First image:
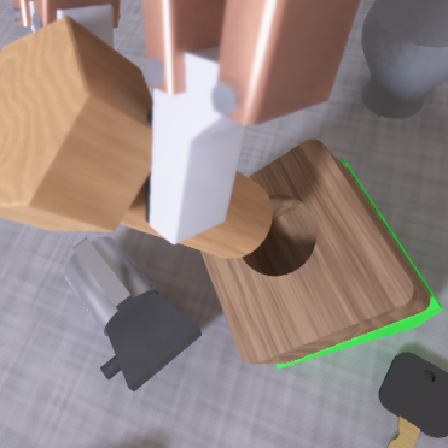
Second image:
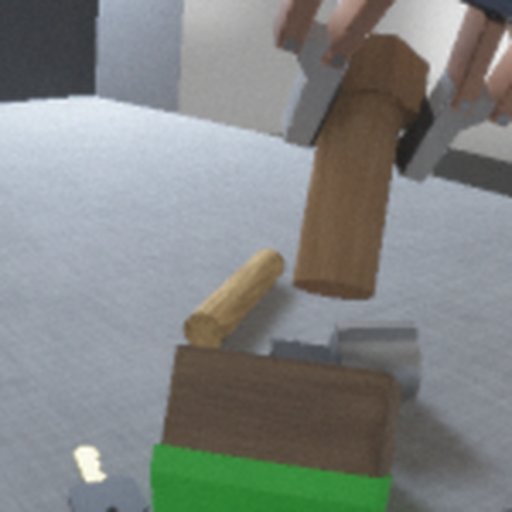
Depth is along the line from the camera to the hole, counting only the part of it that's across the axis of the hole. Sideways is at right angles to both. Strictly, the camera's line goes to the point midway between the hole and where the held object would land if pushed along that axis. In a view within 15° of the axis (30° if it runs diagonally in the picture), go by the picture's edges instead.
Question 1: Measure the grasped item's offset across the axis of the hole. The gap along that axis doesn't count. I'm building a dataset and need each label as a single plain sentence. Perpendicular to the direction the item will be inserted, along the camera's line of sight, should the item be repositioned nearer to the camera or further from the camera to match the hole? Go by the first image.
It should be repositioned nearer to the camera.
